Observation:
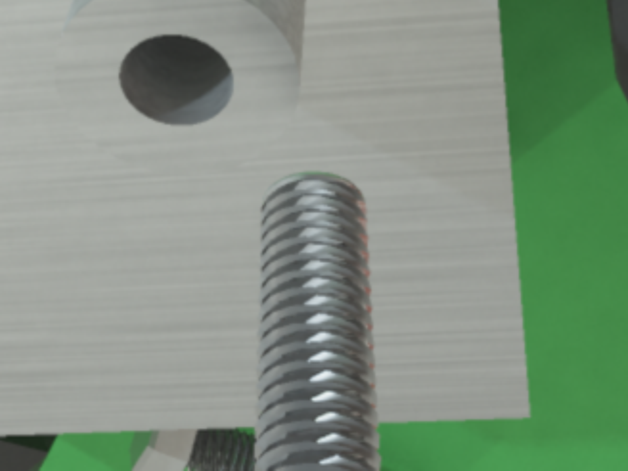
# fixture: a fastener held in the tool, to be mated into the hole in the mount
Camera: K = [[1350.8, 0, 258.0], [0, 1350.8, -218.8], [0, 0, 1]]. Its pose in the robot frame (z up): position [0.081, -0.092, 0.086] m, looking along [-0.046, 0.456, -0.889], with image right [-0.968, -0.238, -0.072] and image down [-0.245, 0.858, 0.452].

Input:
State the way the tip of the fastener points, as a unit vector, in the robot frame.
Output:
[0.08, -0.13, -0.99]
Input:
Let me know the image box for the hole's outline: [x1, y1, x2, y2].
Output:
[119, 34, 233, 125]
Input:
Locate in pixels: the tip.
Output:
[313, 202]
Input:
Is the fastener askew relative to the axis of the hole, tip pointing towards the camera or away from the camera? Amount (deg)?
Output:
Towards, 8 degrees
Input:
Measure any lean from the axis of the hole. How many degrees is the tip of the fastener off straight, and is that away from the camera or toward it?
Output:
8°, toward the camera
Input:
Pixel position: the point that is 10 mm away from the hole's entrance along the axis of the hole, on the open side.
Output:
[146, 233]
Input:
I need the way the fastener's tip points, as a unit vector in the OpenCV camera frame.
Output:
[0.02, -0.58, 0.82]
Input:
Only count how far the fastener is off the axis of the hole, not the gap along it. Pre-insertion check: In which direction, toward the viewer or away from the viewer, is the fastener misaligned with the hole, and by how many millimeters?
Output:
Away from the viewer, 1.8 mm
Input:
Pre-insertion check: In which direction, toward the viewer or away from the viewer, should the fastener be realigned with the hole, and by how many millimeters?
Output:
Toward the viewer, 1.8 mm
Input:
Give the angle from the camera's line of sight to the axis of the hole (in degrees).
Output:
40 degrees
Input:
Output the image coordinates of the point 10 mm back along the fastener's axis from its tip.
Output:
[316, 408]
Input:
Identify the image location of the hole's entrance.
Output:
[176, 80]
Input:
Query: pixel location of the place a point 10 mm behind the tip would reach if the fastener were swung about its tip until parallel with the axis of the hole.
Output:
[304, 386]
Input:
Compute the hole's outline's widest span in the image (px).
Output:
116 px
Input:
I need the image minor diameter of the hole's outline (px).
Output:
90 px
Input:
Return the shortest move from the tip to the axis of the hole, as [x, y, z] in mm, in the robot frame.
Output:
[7.4, -0.8, 0.0]
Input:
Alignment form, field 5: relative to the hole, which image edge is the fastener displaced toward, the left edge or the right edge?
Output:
Right edge
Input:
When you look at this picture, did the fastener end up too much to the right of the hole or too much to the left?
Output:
right
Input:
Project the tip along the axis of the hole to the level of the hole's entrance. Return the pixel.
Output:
[317, 127]
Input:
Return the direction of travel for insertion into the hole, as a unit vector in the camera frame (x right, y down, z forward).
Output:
[0.07, -0.45, 0.89]
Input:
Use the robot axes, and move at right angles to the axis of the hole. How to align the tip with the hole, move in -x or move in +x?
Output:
+x
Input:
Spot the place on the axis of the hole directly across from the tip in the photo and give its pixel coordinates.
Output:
[162, 153]
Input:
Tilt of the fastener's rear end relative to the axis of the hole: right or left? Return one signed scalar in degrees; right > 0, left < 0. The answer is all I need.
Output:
+4
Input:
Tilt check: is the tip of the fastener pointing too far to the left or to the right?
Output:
left
